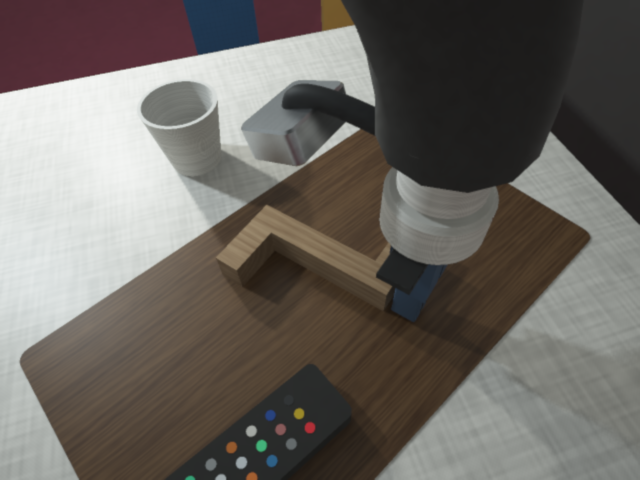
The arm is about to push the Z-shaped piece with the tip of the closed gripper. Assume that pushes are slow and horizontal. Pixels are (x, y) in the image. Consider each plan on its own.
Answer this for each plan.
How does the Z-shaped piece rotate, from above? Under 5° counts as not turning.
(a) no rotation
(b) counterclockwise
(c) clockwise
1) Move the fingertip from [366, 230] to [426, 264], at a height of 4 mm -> c
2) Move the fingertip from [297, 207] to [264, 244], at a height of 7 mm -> b
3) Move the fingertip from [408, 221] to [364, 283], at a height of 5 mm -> c
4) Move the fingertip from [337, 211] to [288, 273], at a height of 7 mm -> b
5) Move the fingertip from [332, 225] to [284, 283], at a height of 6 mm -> b
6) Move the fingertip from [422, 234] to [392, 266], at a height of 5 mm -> c
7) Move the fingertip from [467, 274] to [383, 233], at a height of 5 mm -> b
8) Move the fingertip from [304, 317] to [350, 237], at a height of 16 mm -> b
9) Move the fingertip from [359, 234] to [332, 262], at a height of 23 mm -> c
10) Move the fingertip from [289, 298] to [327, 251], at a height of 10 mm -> a
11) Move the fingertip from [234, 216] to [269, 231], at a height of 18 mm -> a
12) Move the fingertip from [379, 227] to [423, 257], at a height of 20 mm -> c
